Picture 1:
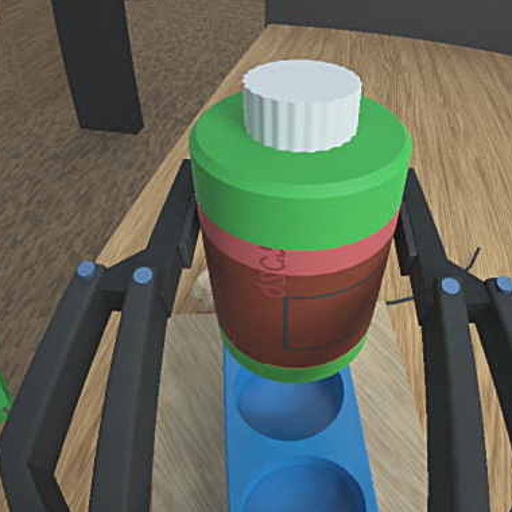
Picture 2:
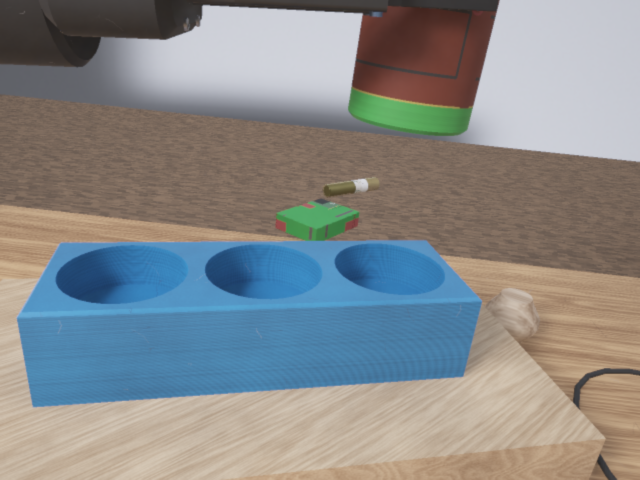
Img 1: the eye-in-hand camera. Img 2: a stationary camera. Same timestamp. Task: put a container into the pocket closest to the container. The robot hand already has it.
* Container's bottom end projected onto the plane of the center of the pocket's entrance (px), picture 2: [383, 266]
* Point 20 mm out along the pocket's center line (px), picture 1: [290, 374]
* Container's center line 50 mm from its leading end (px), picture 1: [297, 221]
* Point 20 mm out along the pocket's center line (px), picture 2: [394, 232]
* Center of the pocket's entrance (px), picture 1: [289, 389]
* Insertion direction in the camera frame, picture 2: [-0.09, 0.91, 0.41]
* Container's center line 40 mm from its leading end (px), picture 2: [424, 32]
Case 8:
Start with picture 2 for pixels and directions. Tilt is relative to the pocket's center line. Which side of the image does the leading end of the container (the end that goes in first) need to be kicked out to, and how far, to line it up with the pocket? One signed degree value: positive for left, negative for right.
-3°
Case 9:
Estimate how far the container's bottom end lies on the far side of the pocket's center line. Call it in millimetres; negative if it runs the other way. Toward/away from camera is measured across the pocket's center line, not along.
-0.9
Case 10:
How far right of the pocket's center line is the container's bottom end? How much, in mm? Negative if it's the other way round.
-3.0
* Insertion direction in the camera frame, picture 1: [-0.01, 0.79, 0.61]
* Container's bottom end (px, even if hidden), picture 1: [293, 319]
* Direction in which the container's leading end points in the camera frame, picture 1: [0.00, 0.82, 0.57]
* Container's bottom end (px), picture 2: [406, 122]
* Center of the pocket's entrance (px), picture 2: [389, 266]
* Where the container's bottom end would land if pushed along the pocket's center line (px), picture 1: [288, 395]
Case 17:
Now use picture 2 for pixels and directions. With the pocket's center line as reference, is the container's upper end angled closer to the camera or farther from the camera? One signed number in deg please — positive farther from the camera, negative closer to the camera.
1
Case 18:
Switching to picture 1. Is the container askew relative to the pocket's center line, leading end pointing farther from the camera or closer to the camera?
Closer
